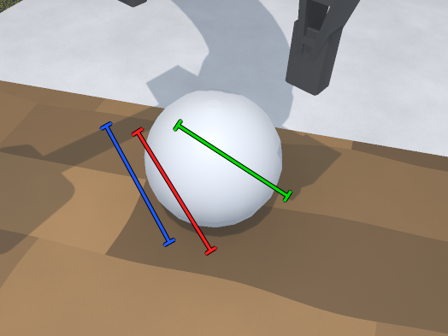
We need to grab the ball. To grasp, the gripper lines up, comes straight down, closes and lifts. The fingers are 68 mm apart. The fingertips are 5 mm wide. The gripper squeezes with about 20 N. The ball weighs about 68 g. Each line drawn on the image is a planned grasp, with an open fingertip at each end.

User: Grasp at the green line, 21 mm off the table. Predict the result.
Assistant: It's held firmly, and lifts cleanly.
